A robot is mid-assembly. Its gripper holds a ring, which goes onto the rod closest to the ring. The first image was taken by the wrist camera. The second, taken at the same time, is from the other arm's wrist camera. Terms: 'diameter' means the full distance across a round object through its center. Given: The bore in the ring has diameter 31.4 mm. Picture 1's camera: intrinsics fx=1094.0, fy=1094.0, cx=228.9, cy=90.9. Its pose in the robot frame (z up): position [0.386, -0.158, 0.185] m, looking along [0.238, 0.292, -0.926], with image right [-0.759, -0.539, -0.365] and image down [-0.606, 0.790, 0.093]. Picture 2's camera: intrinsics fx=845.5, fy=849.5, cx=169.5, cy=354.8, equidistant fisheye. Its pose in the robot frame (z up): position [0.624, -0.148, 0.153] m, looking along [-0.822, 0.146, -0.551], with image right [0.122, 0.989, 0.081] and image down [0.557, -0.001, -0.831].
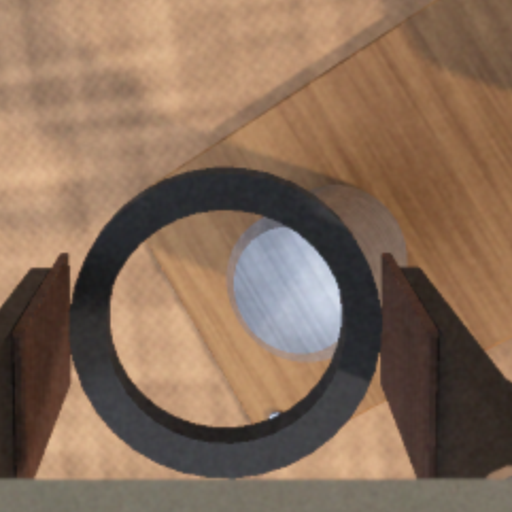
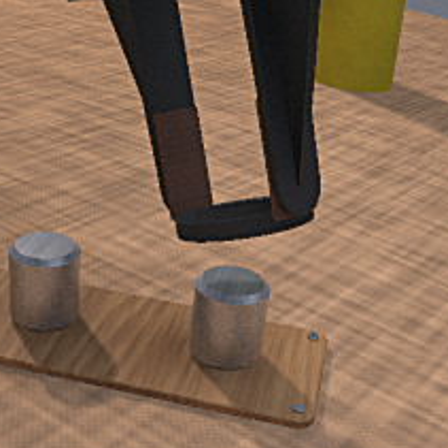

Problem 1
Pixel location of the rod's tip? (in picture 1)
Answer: [293, 290]

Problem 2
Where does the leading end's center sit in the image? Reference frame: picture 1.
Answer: [225, 315]

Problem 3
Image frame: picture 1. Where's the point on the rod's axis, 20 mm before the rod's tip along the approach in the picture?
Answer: [247, 329]

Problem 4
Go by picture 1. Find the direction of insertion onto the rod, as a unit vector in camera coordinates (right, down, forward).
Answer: [0.37, -0.09, 0.93]

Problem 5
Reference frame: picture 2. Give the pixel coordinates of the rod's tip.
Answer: [233, 280]

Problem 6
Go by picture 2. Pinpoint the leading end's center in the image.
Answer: [245, 226]

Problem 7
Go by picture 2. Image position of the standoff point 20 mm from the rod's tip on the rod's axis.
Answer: [241, 221]

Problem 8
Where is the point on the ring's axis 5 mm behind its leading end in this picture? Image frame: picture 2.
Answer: [243, 209]

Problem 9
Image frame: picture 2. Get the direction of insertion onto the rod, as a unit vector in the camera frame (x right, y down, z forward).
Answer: [-0.08, 0.83, 0.55]

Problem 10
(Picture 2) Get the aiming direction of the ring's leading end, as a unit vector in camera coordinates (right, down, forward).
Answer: [0.17, 0.94, 0.30]

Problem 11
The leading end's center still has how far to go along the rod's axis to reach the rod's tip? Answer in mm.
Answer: 20 mm

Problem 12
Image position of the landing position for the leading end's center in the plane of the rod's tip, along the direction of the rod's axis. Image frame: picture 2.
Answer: [237, 285]

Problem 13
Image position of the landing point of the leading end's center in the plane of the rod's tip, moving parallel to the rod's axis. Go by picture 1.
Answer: [273, 278]

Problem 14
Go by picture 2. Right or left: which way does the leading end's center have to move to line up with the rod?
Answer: Left

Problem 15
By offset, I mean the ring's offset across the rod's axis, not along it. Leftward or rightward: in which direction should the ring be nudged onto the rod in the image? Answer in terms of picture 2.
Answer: Leftward

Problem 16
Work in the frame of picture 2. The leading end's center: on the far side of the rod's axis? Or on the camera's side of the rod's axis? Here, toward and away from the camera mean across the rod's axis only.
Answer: Camera's side

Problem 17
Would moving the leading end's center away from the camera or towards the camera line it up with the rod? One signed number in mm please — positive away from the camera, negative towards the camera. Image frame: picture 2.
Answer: 3

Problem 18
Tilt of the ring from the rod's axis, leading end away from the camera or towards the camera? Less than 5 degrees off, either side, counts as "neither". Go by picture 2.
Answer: Towards

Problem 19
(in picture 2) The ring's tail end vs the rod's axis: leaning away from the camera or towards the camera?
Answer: Away

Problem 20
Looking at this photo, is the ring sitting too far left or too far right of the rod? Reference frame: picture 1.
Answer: It's sitting too far left.

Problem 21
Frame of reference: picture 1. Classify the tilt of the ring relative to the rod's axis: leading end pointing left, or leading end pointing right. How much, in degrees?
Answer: Left, 22 degrees

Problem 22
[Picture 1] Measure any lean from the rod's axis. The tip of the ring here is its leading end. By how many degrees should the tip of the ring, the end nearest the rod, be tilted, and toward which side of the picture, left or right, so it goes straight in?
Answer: 22° to the right
